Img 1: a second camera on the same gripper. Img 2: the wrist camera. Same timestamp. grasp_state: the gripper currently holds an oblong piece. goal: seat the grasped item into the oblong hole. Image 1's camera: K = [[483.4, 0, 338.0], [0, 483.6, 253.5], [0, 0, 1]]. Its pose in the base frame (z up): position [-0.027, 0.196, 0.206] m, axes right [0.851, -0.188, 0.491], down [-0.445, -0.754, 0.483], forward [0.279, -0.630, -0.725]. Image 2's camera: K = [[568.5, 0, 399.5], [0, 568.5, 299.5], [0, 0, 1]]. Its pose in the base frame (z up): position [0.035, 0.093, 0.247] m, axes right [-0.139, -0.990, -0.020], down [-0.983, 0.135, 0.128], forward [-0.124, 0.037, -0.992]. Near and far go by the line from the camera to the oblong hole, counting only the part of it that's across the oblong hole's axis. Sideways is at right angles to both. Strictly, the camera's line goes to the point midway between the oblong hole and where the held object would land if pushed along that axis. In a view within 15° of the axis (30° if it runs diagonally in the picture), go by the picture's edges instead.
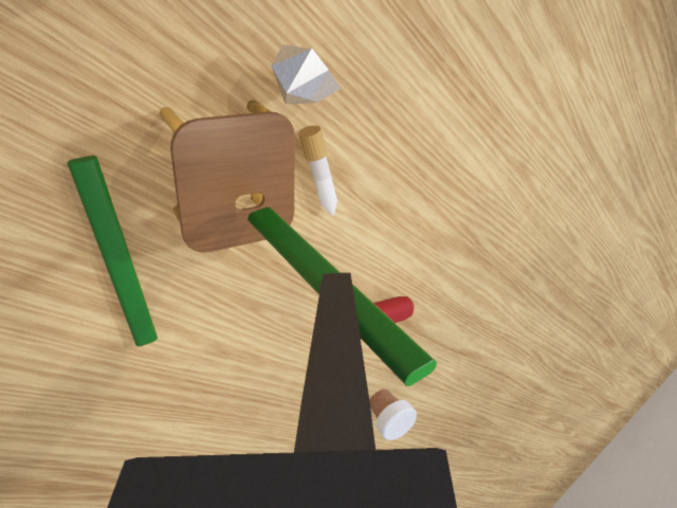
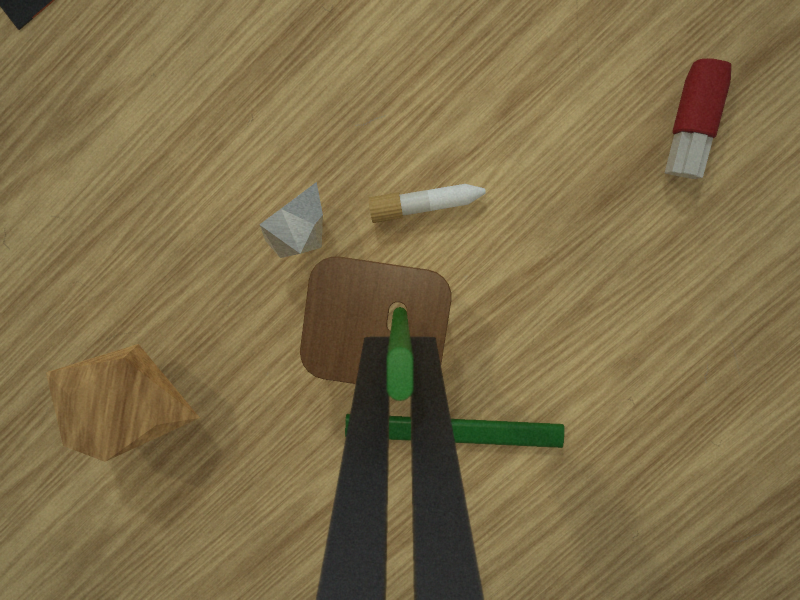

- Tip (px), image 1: [260, 214]
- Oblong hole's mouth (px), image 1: [250, 202]
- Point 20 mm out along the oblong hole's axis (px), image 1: [270, 225]
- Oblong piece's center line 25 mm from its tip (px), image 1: [292, 247]
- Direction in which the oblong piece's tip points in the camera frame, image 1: [-0.54, -0.48, 0.69]
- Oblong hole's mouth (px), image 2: [396, 318]
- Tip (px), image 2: [399, 321]
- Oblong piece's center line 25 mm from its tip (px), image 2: [399, 330]
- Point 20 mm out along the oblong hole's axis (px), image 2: [395, 328]
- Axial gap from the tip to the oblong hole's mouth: 9 mm
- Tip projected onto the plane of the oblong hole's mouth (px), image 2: [400, 317]
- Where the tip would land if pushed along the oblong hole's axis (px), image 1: [251, 204]

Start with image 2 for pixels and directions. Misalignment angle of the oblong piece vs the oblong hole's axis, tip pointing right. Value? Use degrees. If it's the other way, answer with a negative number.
-1

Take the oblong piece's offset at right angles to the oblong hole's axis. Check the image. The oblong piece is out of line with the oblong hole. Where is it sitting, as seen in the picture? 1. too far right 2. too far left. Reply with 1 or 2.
1

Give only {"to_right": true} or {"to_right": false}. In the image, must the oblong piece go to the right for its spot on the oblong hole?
{"to_right": false}

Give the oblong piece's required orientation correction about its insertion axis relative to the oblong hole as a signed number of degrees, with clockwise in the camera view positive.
8°

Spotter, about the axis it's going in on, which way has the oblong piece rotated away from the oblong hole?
Counterclockwise

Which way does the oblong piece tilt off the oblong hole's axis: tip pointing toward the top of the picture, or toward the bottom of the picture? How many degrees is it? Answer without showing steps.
3° down

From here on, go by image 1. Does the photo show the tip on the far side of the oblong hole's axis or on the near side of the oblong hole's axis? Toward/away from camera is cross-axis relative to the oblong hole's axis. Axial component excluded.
Far side
